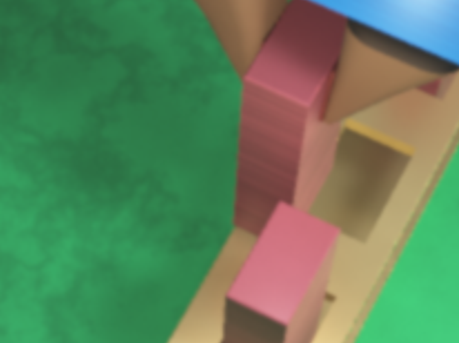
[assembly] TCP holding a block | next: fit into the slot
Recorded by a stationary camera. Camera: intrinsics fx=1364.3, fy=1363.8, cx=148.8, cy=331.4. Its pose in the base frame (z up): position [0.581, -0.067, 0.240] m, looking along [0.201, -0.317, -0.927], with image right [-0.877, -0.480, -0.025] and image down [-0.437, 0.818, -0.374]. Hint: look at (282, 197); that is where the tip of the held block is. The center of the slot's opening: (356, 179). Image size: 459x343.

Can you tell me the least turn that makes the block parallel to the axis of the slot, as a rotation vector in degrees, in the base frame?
[0, 0, 0]
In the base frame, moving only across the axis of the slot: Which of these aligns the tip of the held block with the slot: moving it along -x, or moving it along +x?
-x
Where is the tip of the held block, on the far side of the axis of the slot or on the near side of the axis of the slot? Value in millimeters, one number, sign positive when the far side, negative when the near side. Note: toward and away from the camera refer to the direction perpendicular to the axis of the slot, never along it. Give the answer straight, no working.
-11.4
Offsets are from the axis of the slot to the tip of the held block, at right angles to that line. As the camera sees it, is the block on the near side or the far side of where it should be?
the near side
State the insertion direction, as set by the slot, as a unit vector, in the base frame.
[0.00, 0.00, -1.00]
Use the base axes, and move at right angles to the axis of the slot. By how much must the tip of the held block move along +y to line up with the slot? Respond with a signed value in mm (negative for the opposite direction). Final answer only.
-17.1
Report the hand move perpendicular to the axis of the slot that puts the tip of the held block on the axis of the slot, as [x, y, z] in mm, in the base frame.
[-17.6, -17.1, 0.0]
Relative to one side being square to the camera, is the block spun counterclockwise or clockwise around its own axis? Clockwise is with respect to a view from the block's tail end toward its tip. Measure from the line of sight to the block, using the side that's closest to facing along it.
clockwise
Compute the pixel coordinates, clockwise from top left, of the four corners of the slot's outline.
(347, 117), (416, 148), (365, 244), (294, 211)
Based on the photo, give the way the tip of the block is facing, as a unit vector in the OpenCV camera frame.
[0.03, 0.37, 0.93]
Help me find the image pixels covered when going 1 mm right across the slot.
3.2
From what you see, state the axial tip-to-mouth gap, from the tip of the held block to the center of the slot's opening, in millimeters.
1.2
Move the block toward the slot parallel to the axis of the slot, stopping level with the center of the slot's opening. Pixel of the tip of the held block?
(282, 198)
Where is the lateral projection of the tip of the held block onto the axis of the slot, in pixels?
(356, 177)
